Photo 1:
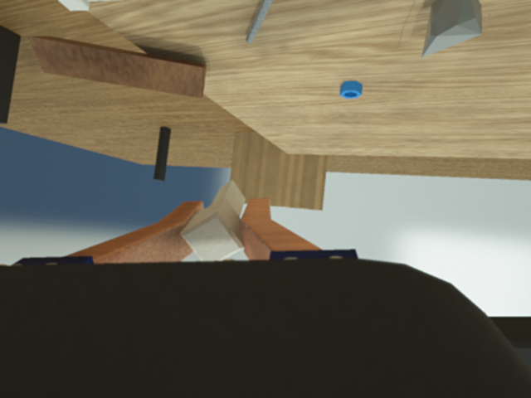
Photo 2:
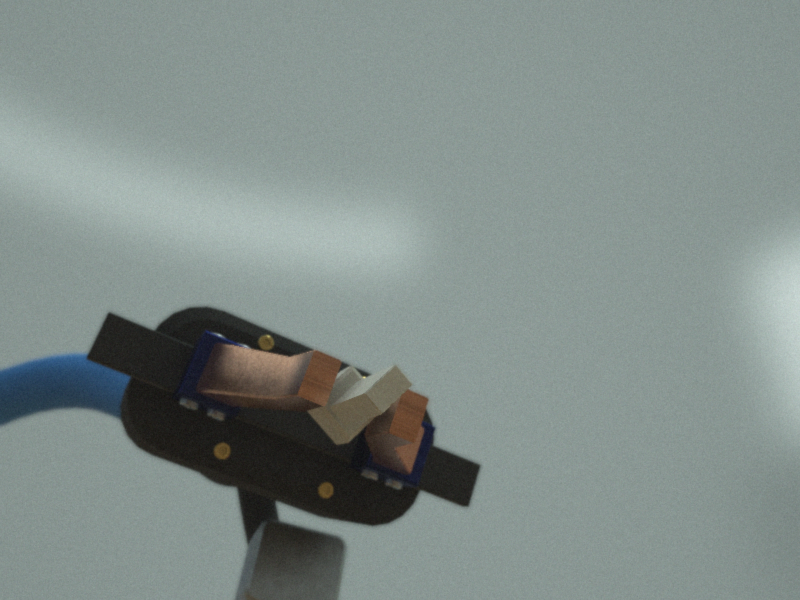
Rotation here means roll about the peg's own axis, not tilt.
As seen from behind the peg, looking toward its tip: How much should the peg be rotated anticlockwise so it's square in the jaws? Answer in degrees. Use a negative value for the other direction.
-27
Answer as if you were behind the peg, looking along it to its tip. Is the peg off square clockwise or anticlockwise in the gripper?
Anticlockwise
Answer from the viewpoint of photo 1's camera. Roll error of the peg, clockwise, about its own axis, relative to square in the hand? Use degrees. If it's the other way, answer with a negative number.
-27
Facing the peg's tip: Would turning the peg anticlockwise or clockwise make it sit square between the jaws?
Anticlockwise
